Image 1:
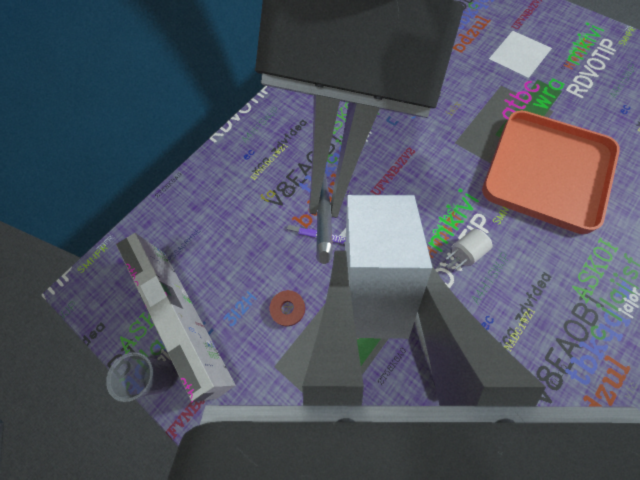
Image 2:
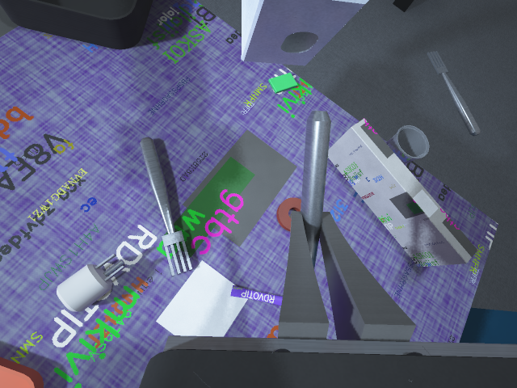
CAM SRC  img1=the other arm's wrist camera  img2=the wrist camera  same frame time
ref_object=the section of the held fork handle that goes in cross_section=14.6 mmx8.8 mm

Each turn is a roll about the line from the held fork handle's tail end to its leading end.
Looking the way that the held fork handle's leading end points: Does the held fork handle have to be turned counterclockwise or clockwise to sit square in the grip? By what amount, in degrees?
Counterclockwise, 9.3°
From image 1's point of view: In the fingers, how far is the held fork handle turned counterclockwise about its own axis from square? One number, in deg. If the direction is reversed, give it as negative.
+9.3
